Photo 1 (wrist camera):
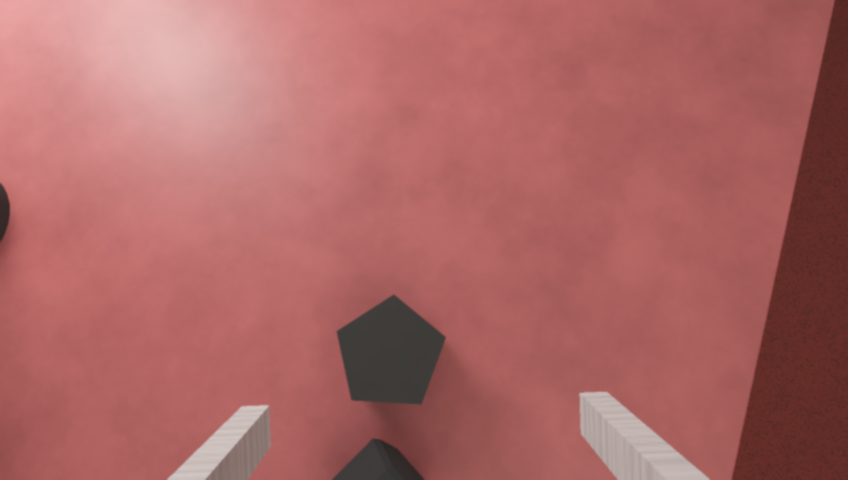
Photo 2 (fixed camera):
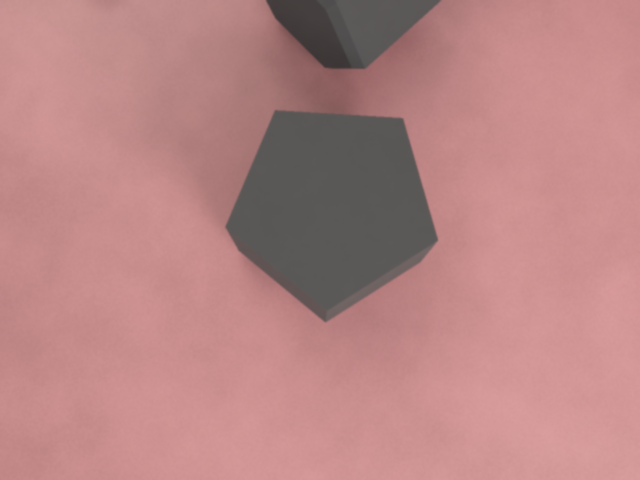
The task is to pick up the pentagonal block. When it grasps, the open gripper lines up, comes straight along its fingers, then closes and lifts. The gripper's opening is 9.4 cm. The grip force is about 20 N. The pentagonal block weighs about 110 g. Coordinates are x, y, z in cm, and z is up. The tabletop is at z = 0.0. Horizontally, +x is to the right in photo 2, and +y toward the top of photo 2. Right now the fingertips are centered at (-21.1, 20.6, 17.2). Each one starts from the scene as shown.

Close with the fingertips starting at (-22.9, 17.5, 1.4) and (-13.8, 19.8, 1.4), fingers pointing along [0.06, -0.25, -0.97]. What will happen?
It's held firmly, and lifts cleanly.

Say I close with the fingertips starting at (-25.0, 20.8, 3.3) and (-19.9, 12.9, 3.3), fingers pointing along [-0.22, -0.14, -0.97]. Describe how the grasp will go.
It slips out as the fingers close.

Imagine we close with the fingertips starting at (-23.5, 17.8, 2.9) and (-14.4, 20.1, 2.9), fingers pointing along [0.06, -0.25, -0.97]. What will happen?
It's held firmly, and lifts cleanly.

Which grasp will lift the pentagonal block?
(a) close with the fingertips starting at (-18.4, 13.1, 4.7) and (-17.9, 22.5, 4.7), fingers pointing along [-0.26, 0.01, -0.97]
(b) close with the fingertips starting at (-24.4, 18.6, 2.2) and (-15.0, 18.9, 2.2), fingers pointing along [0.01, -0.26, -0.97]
(b)

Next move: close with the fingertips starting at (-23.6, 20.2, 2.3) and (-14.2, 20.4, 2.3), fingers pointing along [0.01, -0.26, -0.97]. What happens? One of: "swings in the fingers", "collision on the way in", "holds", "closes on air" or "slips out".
holds

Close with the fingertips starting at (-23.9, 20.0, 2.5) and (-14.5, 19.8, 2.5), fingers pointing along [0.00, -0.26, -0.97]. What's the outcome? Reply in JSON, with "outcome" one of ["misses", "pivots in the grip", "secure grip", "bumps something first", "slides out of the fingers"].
{"outcome": "secure grip"}

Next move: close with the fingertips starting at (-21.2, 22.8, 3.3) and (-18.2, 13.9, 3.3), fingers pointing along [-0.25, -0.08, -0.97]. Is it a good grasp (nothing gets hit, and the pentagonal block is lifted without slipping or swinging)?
Yes.
